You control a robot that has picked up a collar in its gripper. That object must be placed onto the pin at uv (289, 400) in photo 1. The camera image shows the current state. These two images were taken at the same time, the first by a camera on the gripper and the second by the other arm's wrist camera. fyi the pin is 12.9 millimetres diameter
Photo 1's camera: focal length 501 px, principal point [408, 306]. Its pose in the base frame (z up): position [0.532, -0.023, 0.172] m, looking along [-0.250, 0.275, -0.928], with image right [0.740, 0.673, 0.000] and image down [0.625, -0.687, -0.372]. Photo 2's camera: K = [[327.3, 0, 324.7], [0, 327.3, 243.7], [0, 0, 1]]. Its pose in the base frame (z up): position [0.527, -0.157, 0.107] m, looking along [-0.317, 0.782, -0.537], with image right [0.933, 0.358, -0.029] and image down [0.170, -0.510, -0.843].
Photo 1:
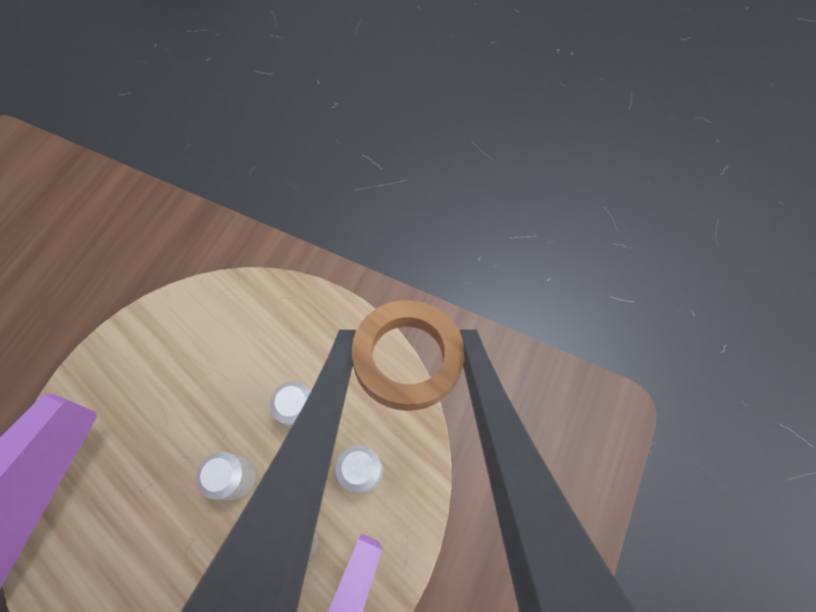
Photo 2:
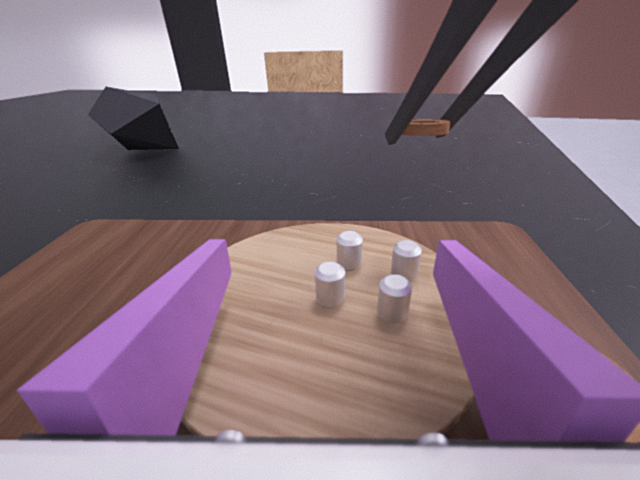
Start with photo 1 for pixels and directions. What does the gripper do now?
Swing the collar's tail end 3° left and 7° down in the image, pivoting on its leading end. Move the collar 35.0 mm left. Then slide it straight on.
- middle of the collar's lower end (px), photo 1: [407, 358]
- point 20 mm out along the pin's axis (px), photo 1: [273, 385]
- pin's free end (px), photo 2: [349, 235]
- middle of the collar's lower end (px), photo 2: [421, 132]
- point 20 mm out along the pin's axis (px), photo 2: [350, 198]
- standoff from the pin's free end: 45.0 mm
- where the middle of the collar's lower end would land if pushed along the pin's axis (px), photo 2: [410, 221]
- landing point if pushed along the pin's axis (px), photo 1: [407, 399]
